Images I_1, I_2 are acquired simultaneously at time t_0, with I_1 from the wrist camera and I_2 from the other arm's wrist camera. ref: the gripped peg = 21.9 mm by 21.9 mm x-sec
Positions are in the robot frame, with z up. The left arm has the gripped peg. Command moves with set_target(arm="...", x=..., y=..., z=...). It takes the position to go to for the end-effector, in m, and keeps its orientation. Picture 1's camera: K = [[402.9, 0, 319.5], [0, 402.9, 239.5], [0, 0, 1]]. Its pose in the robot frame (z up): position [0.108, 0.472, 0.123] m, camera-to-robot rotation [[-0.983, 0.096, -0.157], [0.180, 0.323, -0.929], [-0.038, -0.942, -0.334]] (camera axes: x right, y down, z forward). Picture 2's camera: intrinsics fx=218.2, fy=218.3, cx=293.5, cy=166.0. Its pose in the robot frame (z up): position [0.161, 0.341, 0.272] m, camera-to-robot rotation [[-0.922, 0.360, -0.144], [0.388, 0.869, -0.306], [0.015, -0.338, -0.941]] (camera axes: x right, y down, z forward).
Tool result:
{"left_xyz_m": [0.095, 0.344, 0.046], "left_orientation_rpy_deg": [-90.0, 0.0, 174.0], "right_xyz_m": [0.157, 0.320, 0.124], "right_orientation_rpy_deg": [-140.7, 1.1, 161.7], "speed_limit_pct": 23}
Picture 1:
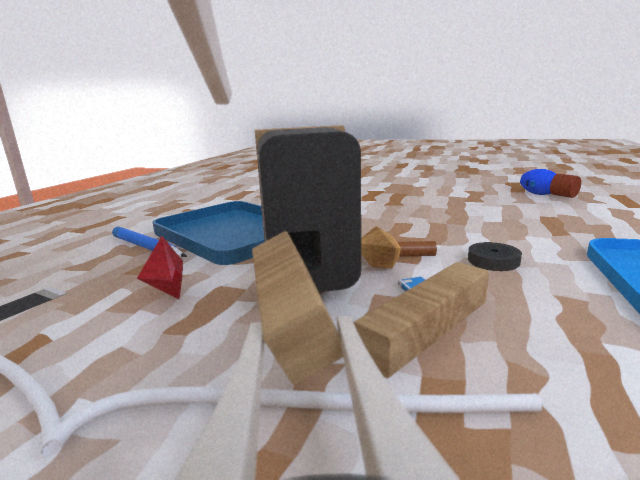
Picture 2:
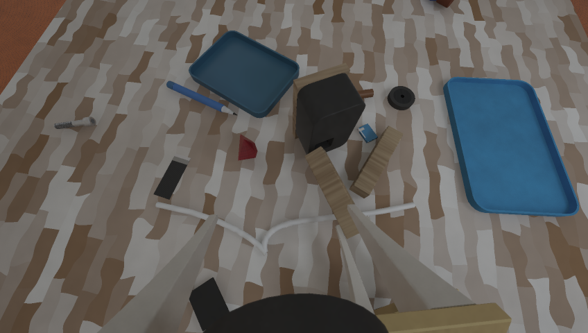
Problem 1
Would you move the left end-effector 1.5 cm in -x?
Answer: set_target(arm="left", x=0.080, y=0.344, z=0.046)

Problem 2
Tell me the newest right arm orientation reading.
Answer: [-140.7, 1.1, 161.7]
